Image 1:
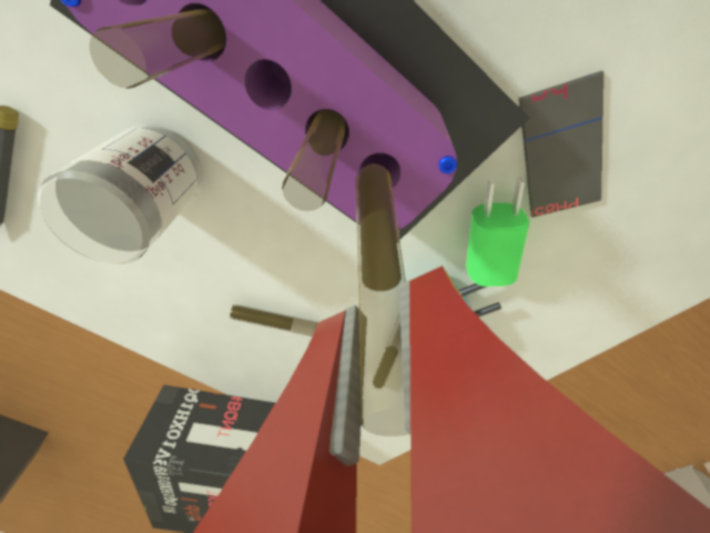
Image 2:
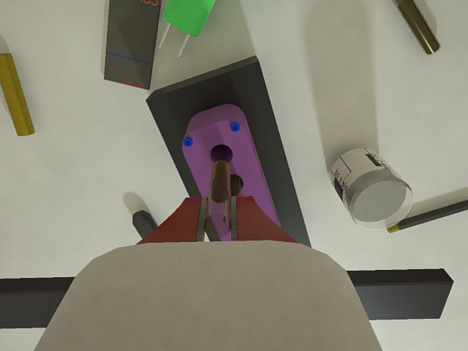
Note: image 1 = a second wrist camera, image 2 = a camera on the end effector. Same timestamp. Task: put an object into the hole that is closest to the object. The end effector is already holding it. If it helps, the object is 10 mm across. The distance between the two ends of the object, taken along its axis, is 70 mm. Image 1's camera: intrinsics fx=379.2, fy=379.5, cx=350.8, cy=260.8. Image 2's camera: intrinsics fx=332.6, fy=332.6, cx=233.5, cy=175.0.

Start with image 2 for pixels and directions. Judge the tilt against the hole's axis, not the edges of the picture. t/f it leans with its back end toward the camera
true
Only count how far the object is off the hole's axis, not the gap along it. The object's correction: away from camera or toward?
Toward the camera.
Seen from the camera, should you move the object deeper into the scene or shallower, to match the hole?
Shallower
